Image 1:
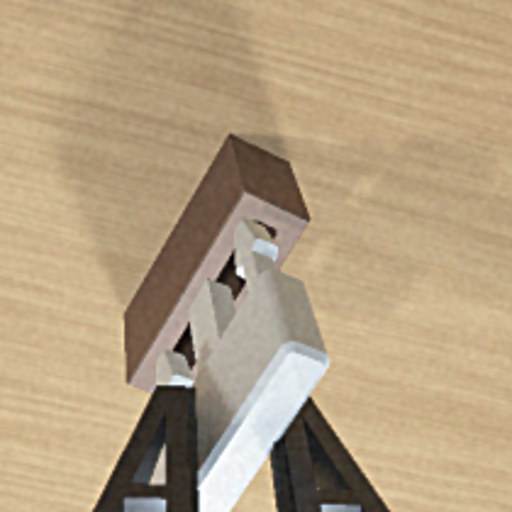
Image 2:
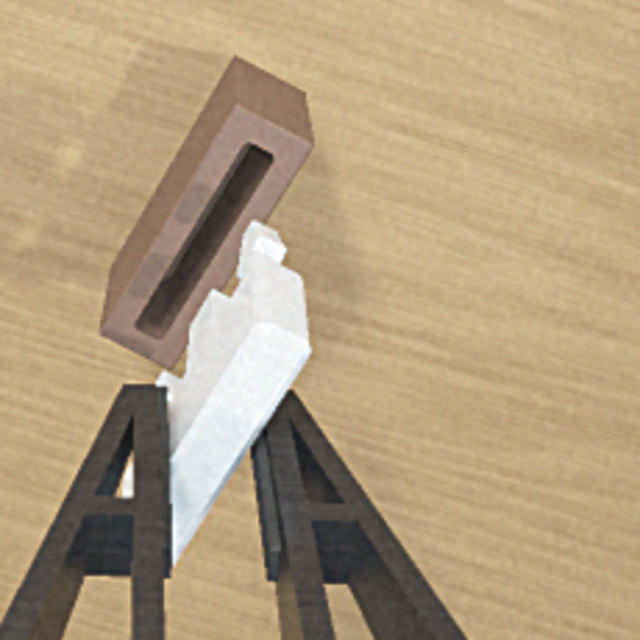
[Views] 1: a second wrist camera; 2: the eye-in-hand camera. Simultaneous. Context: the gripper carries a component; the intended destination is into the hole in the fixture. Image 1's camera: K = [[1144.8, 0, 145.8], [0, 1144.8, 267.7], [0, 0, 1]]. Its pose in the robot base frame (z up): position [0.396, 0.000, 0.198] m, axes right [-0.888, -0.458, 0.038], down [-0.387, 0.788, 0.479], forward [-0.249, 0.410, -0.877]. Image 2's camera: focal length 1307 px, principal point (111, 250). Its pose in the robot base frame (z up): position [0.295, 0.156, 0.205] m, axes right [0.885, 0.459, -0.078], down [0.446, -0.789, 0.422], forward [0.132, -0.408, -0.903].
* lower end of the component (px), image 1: (208, 297)
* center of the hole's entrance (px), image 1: (215, 305)
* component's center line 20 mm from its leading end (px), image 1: (222, 367)
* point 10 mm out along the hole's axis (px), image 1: (220, 336)
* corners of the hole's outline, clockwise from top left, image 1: (253, 218), (279, 230), (180, 386), (155, 376)
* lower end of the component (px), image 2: (214, 312)
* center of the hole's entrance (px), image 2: (202, 244)
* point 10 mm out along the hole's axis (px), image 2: (201, 273)
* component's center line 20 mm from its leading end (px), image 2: (210, 377)
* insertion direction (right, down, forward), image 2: [0.08, -0.42, 0.90]
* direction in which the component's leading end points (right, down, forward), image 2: [0.09, -0.39, 0.92]
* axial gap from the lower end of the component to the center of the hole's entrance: 9 mm
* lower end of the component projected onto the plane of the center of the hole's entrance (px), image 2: (214, 285)
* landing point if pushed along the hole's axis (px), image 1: (204, 271)
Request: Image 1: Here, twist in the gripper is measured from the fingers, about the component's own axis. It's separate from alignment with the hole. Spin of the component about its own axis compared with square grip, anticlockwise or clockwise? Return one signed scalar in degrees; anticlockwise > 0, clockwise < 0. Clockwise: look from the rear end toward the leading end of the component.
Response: -25
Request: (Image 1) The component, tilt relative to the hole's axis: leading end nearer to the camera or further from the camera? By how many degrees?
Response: nearer, 2°
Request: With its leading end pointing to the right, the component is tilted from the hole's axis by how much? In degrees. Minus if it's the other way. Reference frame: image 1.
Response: -1
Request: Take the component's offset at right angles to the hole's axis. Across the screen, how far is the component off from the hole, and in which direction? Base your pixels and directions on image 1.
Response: 1 mm to the left
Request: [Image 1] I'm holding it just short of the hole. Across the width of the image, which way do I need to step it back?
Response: To the right.
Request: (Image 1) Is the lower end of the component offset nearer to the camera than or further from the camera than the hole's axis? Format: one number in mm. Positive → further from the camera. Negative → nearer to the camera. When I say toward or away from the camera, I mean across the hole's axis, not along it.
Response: -7
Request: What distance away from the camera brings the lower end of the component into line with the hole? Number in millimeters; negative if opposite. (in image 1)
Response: 7
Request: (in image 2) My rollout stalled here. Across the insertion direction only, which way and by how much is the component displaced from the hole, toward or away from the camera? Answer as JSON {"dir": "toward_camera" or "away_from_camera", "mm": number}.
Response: {"dir": "away_from_camera", "mm": 7}
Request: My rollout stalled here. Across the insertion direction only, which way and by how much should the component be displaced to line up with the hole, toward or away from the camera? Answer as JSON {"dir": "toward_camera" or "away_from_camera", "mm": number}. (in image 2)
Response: {"dir": "toward_camera", "mm": 7}
